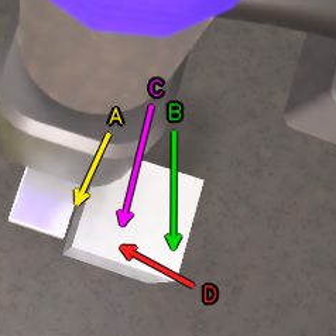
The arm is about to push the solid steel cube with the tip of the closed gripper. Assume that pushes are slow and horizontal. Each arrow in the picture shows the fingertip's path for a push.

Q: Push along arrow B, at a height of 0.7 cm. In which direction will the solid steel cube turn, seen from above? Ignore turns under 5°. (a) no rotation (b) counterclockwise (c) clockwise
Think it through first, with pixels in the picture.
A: The push goes from [174, 132] to [173, 247].
In the picture, it goes mostly down.
The center of mass is at [127, 220]. Projected to the push's height, it's at [120, 224].
The push's line passes right of the center of mass.
Pushing down, right of the center of mass, turns it clockwise.
Answer: c
